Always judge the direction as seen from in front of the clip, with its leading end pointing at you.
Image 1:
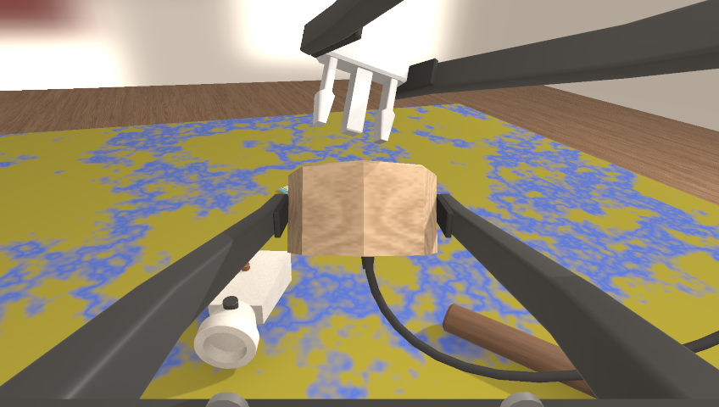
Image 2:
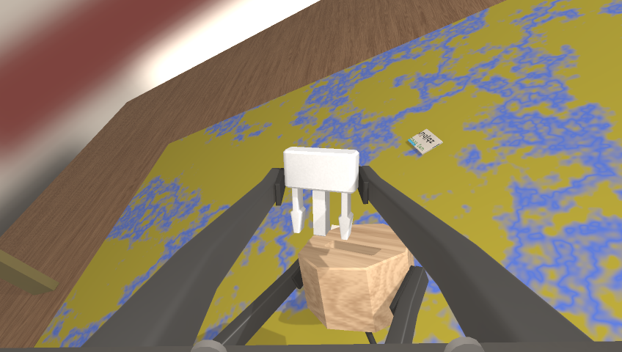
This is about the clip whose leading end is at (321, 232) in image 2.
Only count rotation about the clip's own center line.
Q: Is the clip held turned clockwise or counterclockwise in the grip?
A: Counterclockwise
